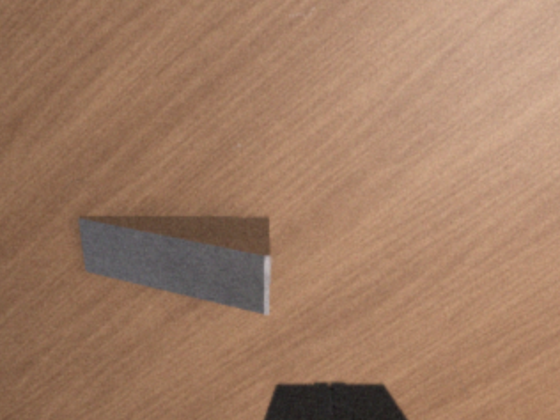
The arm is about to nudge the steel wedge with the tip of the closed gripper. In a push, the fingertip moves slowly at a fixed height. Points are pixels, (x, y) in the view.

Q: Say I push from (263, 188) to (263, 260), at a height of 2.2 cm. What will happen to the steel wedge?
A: It slides, and turns clockwise by about 15° (seen from above).

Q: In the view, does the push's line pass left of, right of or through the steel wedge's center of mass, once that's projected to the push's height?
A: Right of it
